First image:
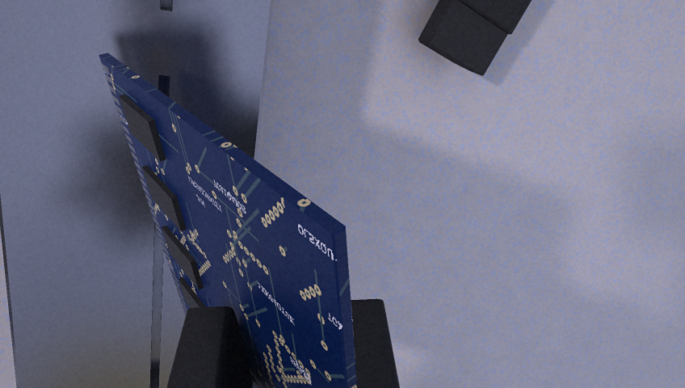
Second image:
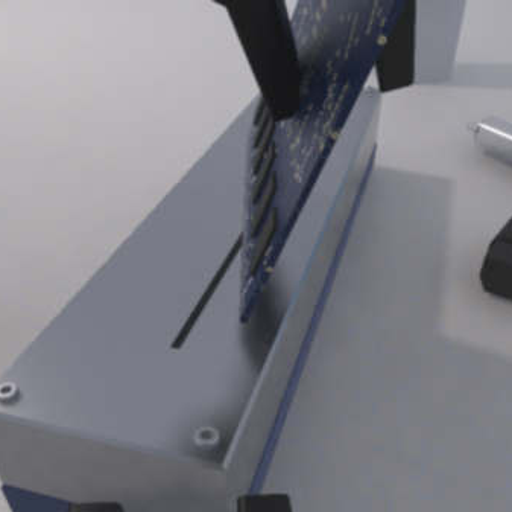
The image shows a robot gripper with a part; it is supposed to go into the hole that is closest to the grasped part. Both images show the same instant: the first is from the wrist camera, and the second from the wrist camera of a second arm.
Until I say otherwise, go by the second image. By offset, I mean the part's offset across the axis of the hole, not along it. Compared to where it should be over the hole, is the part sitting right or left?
right
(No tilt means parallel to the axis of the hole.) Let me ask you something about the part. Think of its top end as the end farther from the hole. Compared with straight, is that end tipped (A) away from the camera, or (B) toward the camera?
B
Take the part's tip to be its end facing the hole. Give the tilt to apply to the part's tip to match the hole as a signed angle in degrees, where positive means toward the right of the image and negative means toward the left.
+20°
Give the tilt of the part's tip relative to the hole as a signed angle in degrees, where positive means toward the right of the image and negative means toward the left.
-20°
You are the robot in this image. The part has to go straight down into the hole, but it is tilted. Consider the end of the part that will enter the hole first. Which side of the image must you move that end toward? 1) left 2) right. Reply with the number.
2
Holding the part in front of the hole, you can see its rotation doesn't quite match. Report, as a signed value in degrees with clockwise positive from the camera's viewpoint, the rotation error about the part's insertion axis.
-17 degrees
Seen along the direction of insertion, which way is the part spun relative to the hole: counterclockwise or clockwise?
It's spun counterclockwise.
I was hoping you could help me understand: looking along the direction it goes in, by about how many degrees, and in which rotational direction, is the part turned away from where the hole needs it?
17° counterclockwise
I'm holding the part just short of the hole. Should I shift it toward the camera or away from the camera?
I should shift it toward the camera.
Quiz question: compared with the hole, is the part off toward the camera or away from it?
Away from it
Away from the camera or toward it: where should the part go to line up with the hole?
Toward it
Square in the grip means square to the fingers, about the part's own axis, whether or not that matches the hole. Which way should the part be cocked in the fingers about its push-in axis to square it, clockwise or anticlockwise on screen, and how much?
clockwise, 2°
